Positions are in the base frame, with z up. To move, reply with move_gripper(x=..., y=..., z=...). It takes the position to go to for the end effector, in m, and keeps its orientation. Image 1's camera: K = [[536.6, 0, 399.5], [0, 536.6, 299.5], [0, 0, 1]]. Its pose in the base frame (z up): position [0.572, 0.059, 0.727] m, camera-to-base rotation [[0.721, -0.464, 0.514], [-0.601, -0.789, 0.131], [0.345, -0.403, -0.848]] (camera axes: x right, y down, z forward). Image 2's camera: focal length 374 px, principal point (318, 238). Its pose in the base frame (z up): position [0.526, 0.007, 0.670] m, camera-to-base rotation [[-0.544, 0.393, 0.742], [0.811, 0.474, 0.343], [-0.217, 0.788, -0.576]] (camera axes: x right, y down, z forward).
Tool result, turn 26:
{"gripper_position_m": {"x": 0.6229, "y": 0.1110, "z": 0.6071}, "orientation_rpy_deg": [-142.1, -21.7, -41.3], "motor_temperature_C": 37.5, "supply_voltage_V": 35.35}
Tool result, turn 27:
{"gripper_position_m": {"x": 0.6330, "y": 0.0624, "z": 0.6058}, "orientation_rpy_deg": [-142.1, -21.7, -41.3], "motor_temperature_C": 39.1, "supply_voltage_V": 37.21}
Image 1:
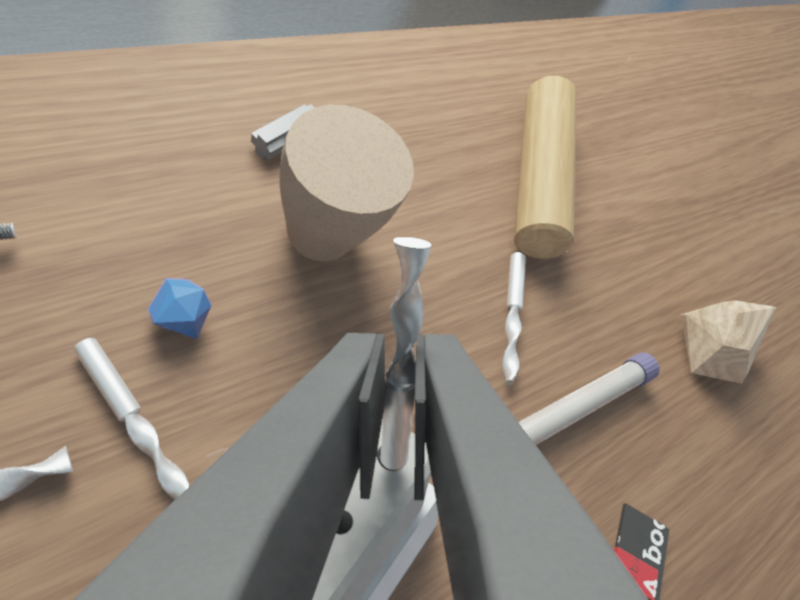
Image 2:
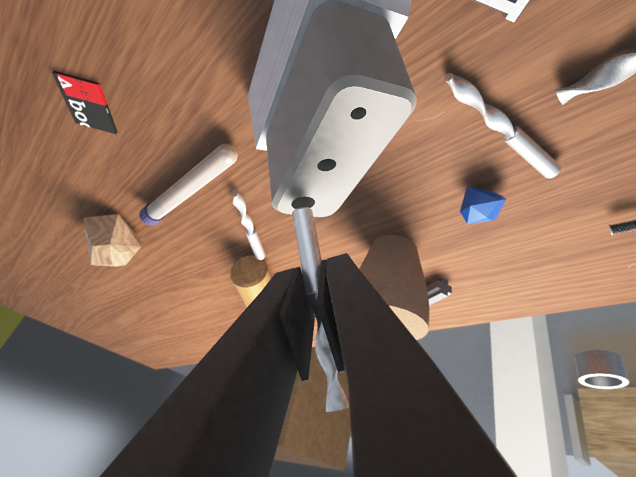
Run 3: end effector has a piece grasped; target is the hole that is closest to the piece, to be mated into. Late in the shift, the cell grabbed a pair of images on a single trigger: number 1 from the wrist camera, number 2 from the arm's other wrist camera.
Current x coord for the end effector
0.6330 m
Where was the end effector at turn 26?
{"x": 0.6229, "y": 0.1110, "z": 0.6071}
